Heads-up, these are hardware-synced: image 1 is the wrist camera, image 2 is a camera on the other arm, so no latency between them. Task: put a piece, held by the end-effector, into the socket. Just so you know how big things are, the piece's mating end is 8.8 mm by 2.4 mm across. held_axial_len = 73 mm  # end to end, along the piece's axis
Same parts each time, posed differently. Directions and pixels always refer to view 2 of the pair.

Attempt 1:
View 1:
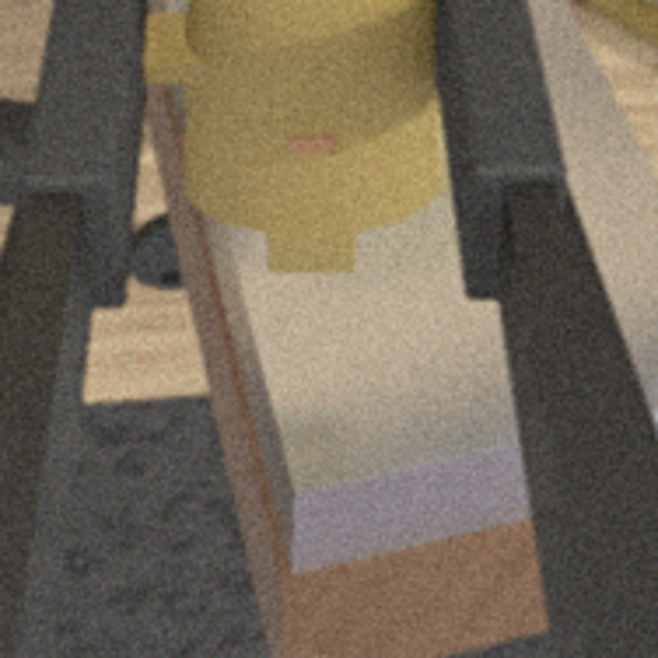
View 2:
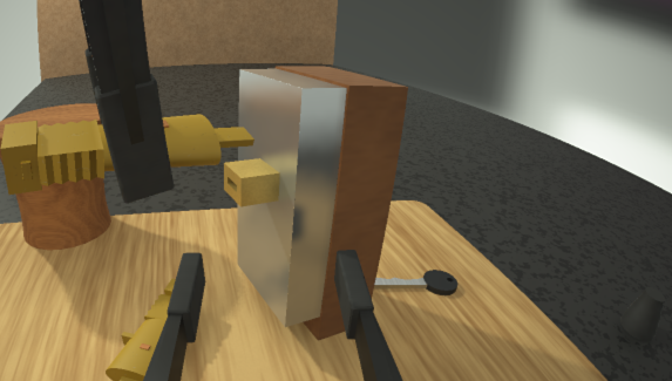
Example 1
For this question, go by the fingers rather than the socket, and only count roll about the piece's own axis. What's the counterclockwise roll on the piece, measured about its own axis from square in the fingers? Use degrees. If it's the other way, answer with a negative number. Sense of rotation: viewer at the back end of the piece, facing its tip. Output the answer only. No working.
0
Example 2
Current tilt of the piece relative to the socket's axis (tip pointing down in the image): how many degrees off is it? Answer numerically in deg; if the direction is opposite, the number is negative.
2
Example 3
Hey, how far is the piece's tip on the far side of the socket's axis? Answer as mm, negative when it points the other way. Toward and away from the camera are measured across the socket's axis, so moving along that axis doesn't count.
-22
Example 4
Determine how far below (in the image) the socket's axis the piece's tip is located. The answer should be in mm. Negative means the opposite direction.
-15
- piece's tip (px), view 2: [248, 136]
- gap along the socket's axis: 0 mm

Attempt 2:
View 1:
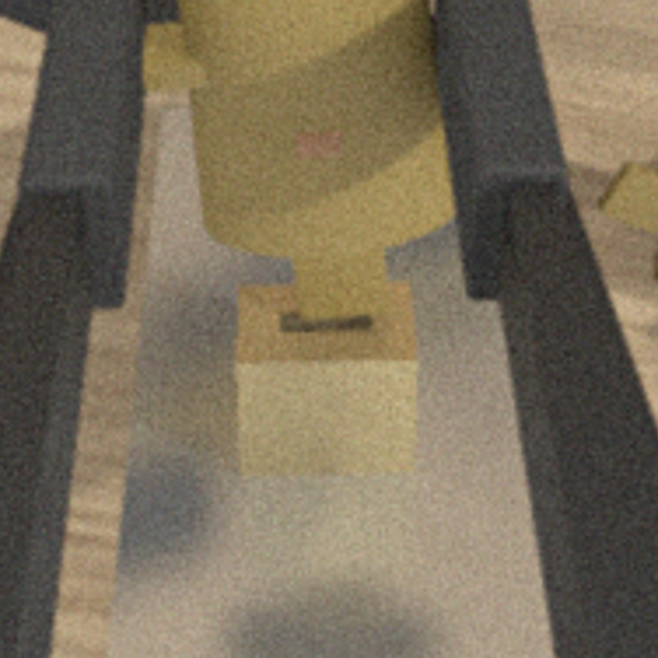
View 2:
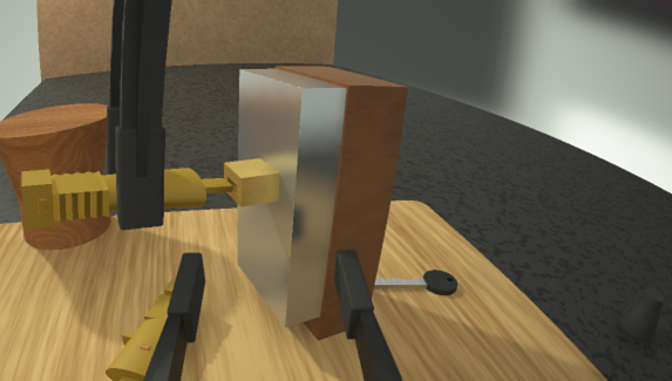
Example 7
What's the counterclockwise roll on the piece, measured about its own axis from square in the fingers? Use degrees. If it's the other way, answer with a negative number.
0
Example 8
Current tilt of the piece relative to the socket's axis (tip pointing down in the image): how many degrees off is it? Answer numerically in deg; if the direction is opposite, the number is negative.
5
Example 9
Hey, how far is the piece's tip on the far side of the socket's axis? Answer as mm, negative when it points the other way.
2
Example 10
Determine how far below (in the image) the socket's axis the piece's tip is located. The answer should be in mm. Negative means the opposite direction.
0
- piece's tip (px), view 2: [227, 184]
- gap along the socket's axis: 1 mm

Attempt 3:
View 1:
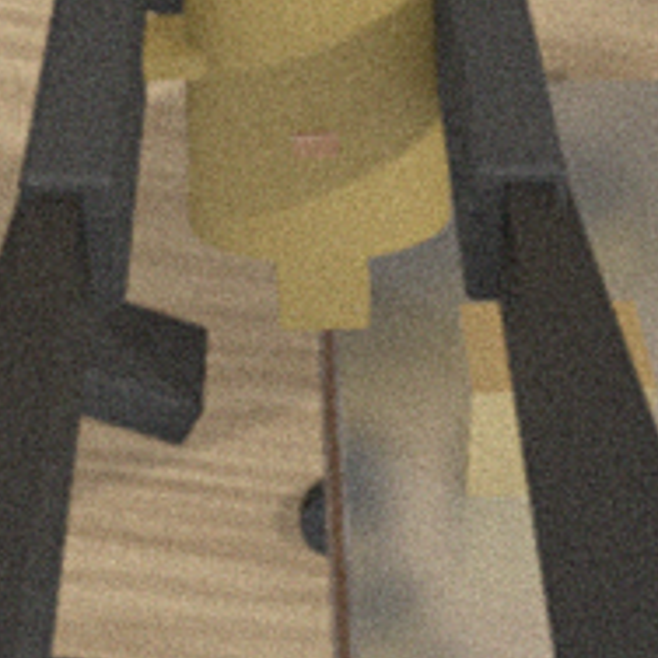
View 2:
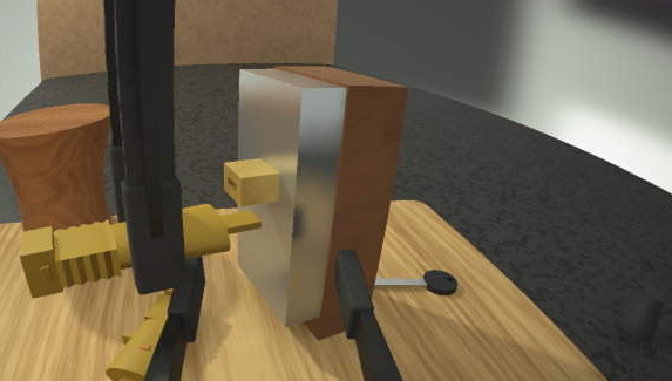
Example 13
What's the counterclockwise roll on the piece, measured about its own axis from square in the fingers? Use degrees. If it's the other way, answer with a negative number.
0
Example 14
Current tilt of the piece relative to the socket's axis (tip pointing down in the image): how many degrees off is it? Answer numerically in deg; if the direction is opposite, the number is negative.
0
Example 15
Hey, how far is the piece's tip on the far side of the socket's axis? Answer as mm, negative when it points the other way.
-18
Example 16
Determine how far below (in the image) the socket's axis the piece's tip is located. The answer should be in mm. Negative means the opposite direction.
13
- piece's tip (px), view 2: [255, 218]
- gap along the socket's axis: 0 mm

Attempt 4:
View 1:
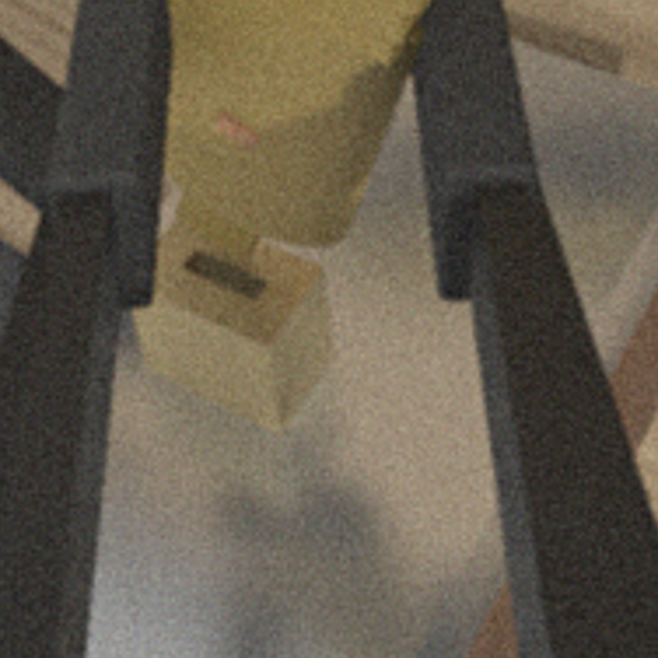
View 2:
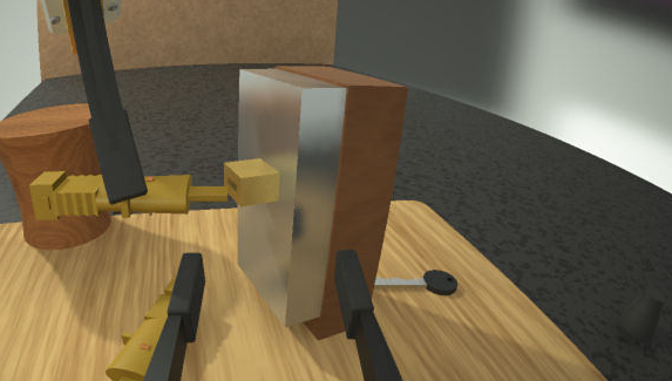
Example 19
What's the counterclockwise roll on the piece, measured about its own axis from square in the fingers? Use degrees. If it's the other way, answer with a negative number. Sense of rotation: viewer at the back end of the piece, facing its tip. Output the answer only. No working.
-32
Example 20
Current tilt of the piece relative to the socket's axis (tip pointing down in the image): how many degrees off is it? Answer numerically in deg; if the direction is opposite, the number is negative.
9
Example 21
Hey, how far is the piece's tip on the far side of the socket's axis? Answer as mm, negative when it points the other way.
-1
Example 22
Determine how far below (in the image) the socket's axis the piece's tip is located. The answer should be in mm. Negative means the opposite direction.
3
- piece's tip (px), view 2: [227, 193]
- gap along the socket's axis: 3 mm

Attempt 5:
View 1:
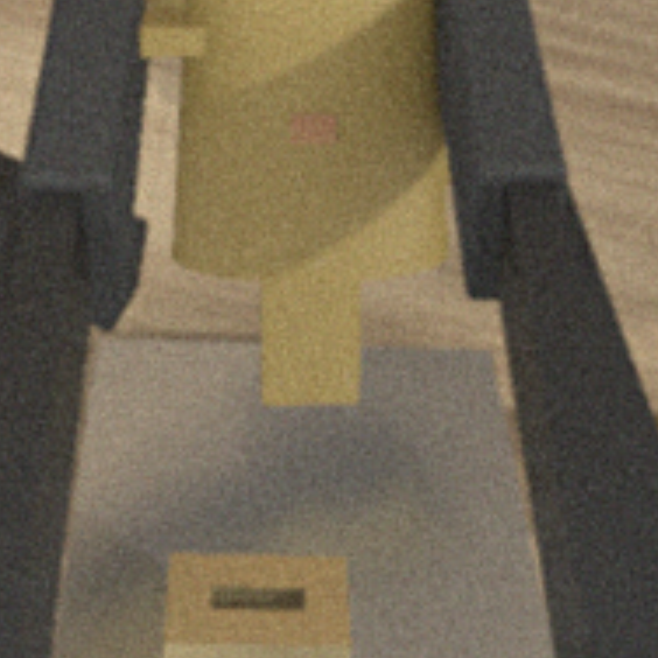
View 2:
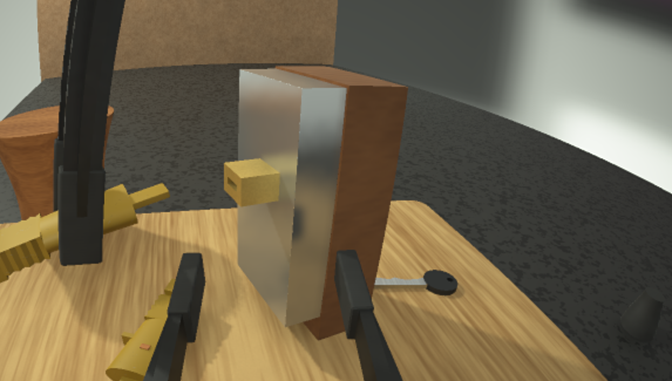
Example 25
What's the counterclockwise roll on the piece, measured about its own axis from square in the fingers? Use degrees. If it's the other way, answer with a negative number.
1
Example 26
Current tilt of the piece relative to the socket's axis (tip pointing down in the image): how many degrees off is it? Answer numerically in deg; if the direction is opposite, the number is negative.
-10
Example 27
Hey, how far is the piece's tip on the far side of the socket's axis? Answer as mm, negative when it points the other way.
3
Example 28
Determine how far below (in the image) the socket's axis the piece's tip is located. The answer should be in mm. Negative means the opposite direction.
-2
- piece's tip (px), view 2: [166, 189]
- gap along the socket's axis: 24 mm
